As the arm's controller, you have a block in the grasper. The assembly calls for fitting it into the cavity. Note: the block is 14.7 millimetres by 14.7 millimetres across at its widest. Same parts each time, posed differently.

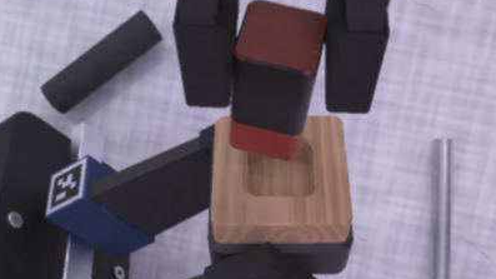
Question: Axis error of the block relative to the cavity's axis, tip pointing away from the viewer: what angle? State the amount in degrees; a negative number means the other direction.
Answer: 4.3
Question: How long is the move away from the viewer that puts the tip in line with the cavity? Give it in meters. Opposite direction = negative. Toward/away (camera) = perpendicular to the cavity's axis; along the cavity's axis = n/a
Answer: 0.000
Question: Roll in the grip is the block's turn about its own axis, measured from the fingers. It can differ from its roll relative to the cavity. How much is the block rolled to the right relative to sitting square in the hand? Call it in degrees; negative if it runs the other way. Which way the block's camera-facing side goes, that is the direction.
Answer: -9.8
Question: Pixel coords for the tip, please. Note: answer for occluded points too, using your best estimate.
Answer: (268, 127)
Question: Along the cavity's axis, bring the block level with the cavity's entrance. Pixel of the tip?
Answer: (268, 166)
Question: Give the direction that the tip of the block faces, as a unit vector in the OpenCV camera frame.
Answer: [-0.08, 0.48, 0.88]

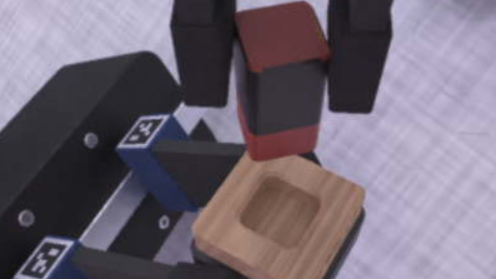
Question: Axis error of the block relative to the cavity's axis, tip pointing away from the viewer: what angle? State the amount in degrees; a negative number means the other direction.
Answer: 0.0
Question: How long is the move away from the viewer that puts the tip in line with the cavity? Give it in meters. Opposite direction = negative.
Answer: -0.008
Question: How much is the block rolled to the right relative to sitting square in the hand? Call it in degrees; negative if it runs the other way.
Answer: 16.8
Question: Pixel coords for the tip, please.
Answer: (276, 129)
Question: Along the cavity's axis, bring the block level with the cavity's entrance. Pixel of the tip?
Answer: (274, 179)
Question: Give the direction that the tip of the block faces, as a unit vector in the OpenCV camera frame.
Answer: [-0.01, 0.50, 0.87]

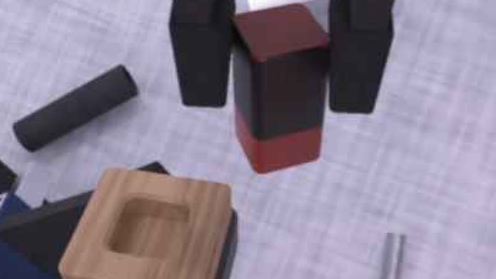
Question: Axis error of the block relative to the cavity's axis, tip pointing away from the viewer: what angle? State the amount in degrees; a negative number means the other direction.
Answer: -0.7
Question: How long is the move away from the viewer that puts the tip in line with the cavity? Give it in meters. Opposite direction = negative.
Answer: -0.005
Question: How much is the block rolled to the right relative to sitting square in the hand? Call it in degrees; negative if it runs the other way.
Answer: 22.3
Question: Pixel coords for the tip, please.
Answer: (277, 144)
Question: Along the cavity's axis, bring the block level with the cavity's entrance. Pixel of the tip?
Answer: (273, 201)
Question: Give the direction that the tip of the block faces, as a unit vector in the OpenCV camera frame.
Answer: [-0.01, 0.65, 0.76]

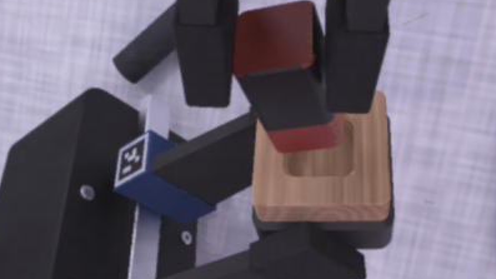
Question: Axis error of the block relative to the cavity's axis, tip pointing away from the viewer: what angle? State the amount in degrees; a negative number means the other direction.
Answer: 1.7
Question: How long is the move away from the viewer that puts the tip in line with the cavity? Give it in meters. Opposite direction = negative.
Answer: 0.003
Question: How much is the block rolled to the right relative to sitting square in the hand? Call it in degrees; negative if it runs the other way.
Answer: 0.8
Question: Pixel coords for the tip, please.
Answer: (308, 121)
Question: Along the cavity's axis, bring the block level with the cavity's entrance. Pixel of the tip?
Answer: (313, 156)
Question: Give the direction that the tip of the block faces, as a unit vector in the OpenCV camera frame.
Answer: [0.28, 0.41, 0.87]

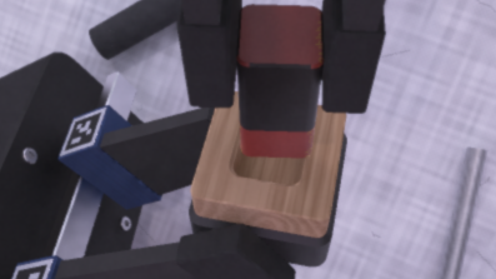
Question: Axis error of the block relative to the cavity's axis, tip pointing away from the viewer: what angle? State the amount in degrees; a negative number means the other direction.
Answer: 0.1
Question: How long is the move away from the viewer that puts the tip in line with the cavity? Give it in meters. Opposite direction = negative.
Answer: 0.002
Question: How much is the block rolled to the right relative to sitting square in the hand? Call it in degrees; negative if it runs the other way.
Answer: 1.1
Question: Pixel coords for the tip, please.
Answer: (276, 129)
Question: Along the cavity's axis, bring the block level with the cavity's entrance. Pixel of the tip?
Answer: (275, 157)
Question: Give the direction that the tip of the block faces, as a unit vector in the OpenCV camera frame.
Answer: [-0.01, 0.50, 0.87]

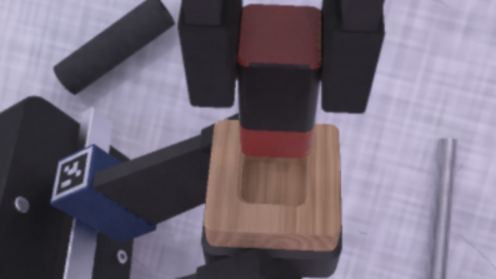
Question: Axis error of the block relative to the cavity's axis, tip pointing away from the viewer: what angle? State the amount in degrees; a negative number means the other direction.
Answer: 0.0
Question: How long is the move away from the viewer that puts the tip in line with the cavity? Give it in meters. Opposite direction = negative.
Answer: 0.000
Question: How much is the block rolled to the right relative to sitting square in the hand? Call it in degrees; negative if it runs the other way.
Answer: 0.0
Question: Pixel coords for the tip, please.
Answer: (276, 129)
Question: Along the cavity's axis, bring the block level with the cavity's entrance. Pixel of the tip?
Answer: (274, 173)
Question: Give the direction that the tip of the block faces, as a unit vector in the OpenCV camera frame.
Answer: [-0.01, 0.50, 0.87]

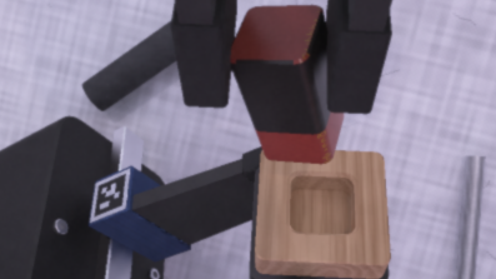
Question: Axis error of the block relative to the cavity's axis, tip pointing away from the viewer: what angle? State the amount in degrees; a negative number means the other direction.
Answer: -3.2
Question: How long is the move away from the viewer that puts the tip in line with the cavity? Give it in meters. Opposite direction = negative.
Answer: -0.002
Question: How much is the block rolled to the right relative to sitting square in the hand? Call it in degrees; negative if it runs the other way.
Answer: -13.5
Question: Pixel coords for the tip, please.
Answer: (304, 136)
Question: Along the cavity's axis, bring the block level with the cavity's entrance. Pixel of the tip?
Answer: (298, 191)
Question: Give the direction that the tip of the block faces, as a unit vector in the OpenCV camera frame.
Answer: [0.24, 0.56, 0.79]

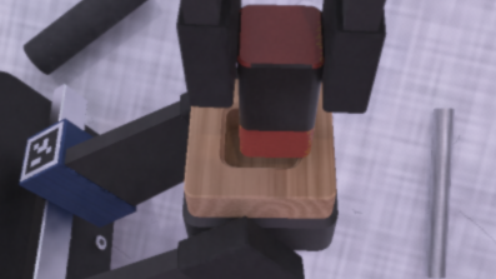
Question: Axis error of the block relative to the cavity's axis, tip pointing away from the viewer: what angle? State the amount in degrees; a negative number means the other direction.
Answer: 0.1
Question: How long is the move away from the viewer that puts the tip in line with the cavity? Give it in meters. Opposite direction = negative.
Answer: 0.000
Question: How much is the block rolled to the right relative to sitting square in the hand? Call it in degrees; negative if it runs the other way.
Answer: 2.2
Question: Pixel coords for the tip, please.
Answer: (275, 129)
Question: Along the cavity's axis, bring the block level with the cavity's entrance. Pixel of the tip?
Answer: (275, 135)
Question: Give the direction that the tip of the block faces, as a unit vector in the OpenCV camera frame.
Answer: [-0.02, 0.49, 0.87]
